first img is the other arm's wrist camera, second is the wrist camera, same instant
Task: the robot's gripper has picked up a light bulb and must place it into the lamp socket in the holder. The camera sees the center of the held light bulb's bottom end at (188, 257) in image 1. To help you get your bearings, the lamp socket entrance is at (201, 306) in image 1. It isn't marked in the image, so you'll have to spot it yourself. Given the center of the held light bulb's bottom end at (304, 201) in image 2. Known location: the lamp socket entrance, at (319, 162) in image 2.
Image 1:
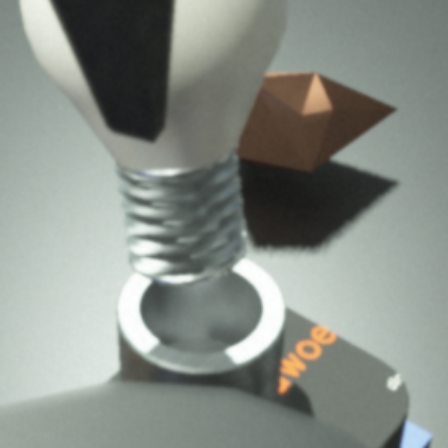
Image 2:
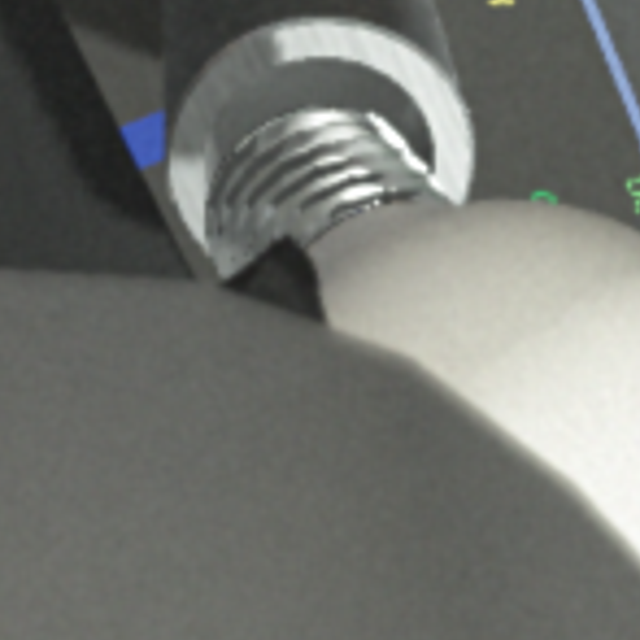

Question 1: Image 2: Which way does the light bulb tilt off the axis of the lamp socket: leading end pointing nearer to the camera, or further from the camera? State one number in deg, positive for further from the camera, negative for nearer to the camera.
-3
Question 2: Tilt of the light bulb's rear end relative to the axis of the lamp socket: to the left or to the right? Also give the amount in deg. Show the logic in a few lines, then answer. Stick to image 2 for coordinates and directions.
Leading end at (304, 201)
20 mm back along its center line: (430, 367)
If it were straight, that would be at (327, 370)
The difference has a component of 103.3 px to the right
At about 18.59 px/mm, that's 103.3 / 18.59 = 5.6 mm
Its rear end leans asin(5.6 / 20) = 16° that way, so its leading end points to the left
So: 16° right
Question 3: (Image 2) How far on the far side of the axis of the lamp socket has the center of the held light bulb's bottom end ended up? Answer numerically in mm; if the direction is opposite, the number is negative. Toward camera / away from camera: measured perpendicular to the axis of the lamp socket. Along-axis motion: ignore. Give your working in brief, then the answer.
Image 2: leading end at (304, 201), lamp socket at (319, 162)
Image 1: leading end at (188, 257), lamp socket at (201, 306)
Let g be the gap along the axis, d the offset away from image 2's camera, and s the offset to the right in image 2
s ≈ -1.3 mm
In image 2 it looks 2.2 mm out along the axis: 0.44 g + 0.9 d + 0.01 s = 2.2
In image 1 it looks 5.6 mm out along the axis: 0.7 g + 0.42 d + 0.58 s = 5.6
Solving: g = 10.8 mm, d = -2.8 mm
So: -2.8
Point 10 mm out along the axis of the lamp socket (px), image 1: (202, 246)
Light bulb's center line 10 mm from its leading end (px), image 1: (178, 178)
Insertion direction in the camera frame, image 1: [-0.01, 0.75, 0.66]
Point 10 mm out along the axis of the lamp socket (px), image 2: (330, 232)
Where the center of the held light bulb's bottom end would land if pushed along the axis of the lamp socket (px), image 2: (295, 127)
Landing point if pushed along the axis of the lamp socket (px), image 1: (188, 322)
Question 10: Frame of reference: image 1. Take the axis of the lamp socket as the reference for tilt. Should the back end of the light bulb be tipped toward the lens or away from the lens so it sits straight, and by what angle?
Toward the lens, 15°
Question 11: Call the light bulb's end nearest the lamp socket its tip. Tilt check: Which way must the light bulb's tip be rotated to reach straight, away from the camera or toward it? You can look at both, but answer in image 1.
The tip must be rotated 15° away from the camera.
